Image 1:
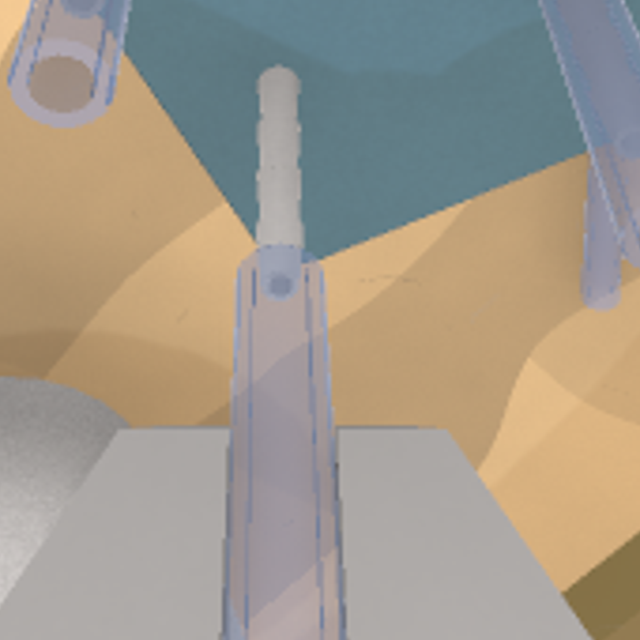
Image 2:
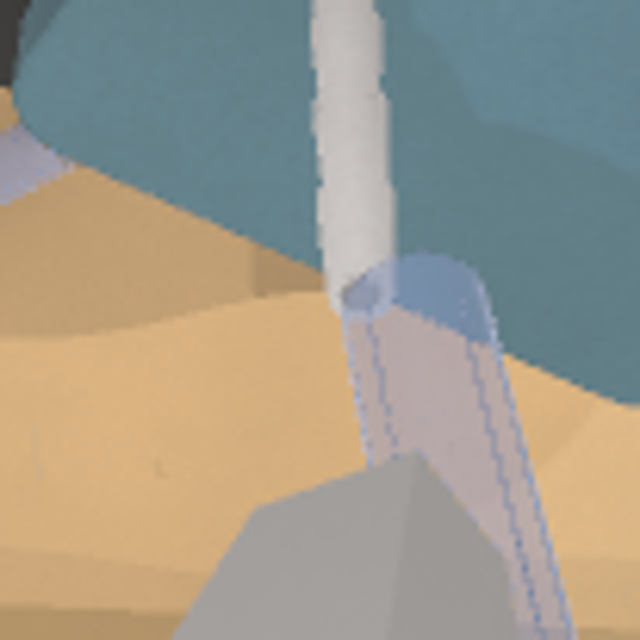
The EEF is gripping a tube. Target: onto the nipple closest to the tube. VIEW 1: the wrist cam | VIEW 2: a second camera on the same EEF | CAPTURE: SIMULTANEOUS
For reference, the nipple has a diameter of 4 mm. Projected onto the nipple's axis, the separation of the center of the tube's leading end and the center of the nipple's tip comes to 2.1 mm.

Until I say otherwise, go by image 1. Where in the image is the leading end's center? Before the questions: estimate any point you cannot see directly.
(280, 278)

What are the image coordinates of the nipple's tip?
(280, 285)

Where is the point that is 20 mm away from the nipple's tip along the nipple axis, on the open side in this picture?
(281, 492)

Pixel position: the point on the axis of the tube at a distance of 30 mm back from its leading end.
(284, 596)

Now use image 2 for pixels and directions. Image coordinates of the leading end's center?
(413, 306)

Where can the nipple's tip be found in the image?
(361, 296)

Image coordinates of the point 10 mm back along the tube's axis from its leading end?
(448, 463)

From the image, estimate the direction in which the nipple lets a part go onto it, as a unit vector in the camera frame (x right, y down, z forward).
[-0.07, -0.50, 0.86]

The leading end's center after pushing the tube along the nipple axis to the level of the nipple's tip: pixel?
(410, 274)

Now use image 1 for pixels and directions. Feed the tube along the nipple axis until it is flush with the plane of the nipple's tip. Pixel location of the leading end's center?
(280, 259)

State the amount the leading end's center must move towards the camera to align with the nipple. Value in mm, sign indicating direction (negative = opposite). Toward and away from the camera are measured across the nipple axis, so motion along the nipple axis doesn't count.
-3

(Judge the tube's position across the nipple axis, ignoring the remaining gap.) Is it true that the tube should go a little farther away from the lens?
Yes

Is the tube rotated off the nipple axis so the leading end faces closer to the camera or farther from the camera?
farther

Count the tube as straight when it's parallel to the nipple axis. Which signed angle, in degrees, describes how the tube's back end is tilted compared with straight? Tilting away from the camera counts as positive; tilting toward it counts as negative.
-6°
